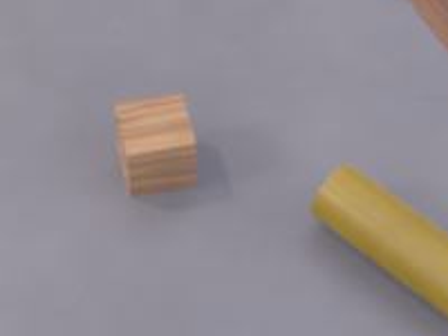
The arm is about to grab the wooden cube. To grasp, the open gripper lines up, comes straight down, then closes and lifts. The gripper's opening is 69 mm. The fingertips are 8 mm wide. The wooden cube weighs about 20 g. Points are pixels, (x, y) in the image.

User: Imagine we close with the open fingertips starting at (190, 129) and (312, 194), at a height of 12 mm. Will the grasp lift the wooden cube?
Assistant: No.
